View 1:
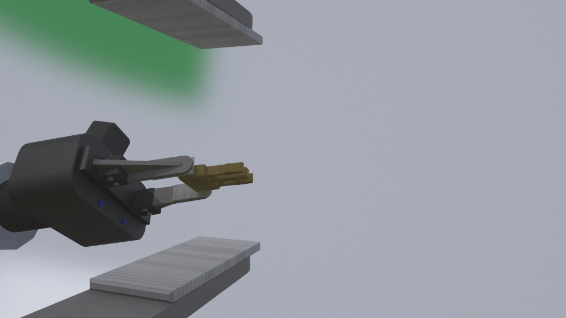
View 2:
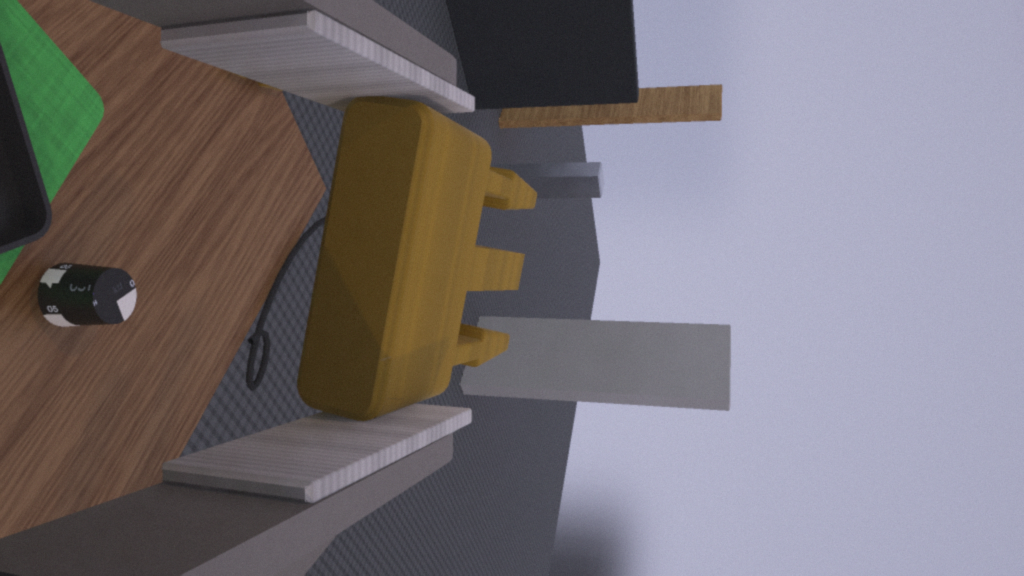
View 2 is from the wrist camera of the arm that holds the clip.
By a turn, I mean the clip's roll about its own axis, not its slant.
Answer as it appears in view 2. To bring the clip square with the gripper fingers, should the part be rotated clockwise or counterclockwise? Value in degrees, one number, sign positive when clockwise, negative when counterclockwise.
-10.1

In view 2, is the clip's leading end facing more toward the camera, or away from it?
away
